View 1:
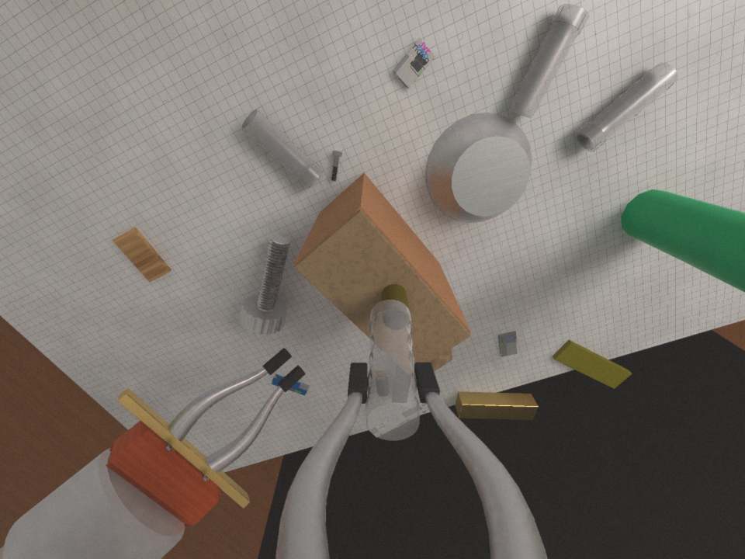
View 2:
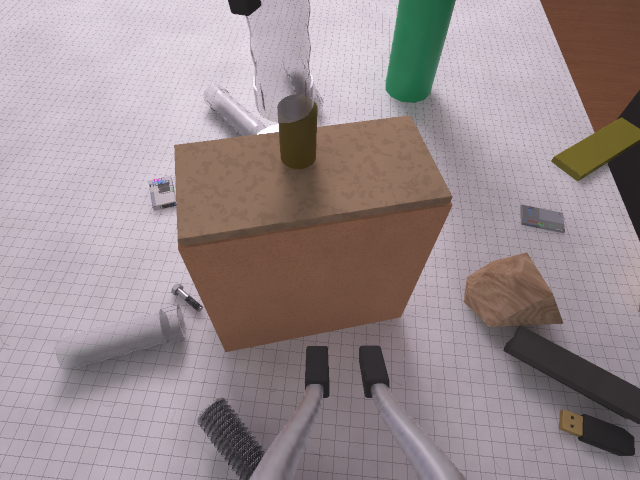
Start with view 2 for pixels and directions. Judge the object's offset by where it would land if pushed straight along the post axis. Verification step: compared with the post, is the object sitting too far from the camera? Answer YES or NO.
NO
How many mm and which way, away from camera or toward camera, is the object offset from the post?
1.7 mm toward the camera.
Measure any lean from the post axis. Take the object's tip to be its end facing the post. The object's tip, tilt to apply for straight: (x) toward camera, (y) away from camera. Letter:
x
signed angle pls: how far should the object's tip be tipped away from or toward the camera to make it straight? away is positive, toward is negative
-2°
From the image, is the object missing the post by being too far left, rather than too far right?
Yes
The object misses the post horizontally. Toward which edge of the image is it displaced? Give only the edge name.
left
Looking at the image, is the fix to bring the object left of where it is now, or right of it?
The fix is to bring it right.
